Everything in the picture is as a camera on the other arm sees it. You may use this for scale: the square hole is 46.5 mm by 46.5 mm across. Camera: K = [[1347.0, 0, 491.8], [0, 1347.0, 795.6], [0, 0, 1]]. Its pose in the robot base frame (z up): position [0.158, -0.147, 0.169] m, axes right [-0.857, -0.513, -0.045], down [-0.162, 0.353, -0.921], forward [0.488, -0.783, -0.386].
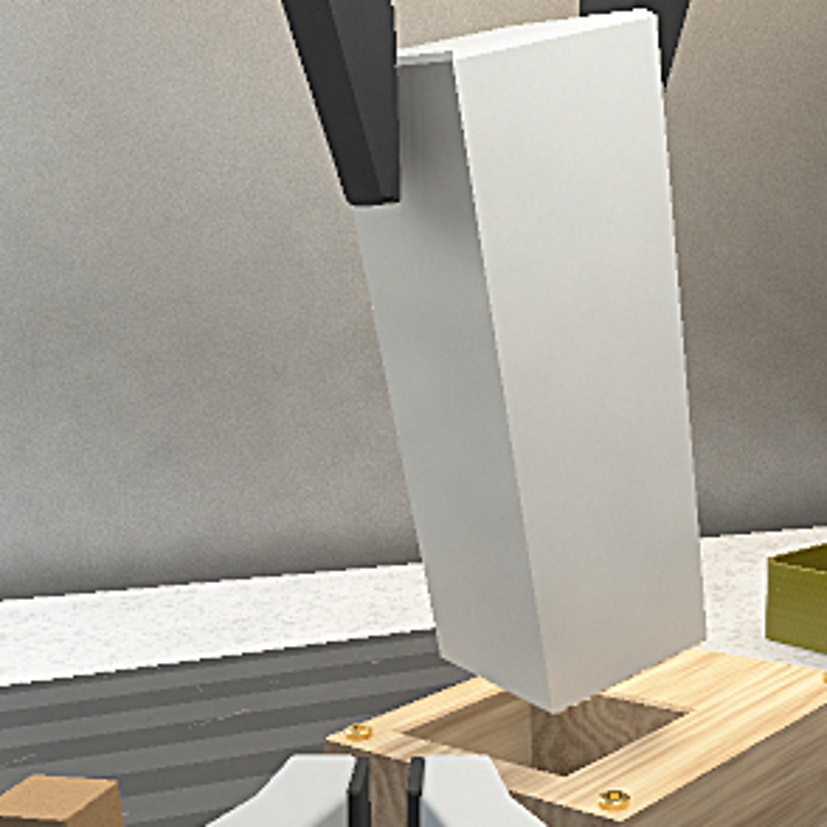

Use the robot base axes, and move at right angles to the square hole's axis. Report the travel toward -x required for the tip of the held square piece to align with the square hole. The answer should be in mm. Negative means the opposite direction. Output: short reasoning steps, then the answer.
Move to the right ≈ -6.3 mm, along [-0.88, -0.48, 0.00]
Move further from the camera ≈ 3.5 mm, along [0.48, -0.88, 0.00]
x: -6.3 × -0.88 + 3.5 × 0.48 = 7.2 mm
=> -7.2
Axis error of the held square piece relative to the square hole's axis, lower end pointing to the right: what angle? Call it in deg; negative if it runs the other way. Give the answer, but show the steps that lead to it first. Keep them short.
Lower end at [571, 653]
50 mm back along its center line: [539, 422]
If it were straight, that would be at [566, 411]
The difference has a component of 27.3 px to the left
At about 5.09 px/mm, that's 27.3 / 5.09 = 5.4 mm
Its rear end leans asin(5.4 / 50) = 6° that way, so its lower end points to the right
=> 6
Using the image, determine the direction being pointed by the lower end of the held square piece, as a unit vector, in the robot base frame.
[-0.02, -0.19, -0.98]
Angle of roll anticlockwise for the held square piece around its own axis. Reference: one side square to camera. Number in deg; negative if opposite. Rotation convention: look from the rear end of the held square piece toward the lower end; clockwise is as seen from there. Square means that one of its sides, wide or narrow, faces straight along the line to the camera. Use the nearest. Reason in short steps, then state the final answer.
Across its lower end, its midline runs from [499, 686] to [640, 621]
Square to the camera, that would run from [483, 666] to [661, 639]
So it's rolled about 34° anticlockwise
=> 34
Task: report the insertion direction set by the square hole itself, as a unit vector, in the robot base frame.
[0.00, 0.00, -1.00]
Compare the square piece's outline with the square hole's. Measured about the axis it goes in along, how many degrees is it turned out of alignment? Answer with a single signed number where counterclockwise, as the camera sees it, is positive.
-16 degrees
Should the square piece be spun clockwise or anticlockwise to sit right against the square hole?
anticlockwise
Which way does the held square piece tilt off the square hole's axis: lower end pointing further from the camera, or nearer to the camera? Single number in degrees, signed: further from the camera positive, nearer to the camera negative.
9
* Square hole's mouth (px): [544, 720]
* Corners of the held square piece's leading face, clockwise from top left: [449, 661], [586, 600], [699, 644], [555, 715]
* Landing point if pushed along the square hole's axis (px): [573, 724]
